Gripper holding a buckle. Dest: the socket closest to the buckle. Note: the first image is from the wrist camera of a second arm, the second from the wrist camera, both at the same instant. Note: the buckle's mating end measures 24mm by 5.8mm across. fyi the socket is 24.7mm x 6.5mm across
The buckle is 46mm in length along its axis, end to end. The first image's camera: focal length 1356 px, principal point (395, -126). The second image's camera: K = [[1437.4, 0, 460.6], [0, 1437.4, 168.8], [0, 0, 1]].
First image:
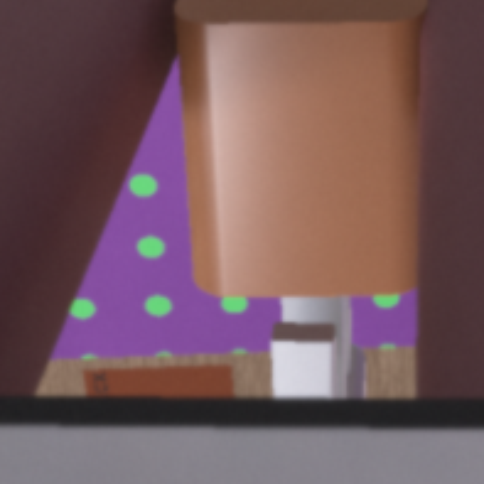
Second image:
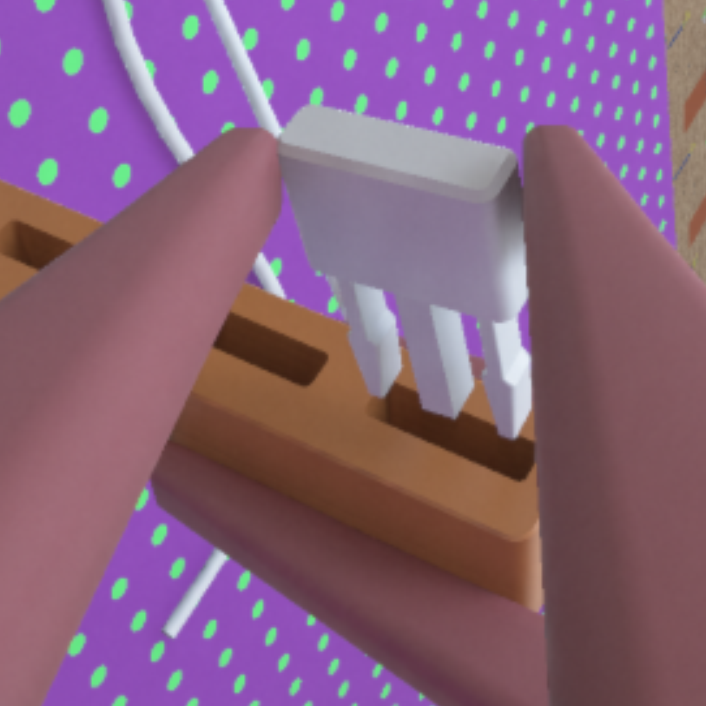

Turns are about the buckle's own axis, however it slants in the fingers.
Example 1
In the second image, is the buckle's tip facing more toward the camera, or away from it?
away

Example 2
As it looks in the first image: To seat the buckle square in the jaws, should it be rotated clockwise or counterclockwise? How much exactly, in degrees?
clockwise, 24.9 deg
